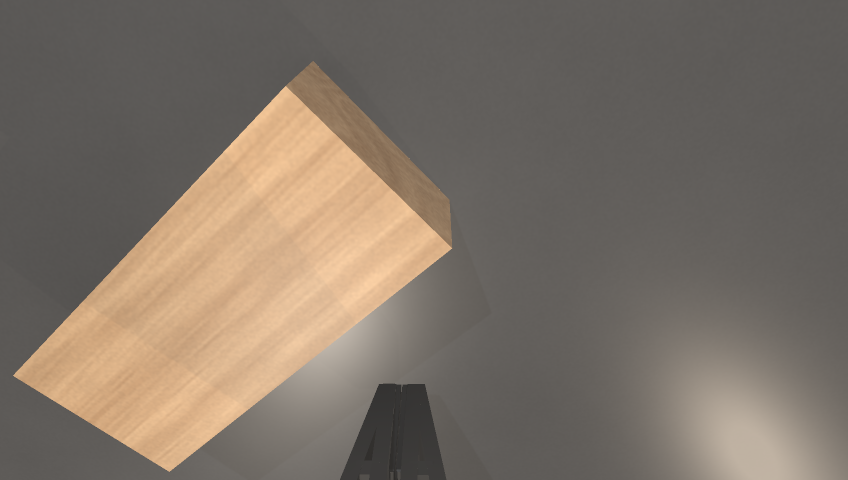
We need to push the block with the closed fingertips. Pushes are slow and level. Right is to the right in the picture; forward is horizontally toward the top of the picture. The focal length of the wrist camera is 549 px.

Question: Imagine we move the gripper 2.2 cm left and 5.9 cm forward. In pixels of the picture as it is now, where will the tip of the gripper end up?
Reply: (275, 164)

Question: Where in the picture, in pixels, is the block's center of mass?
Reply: (234, 286)

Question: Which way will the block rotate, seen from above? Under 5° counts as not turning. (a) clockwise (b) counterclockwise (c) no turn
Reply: b
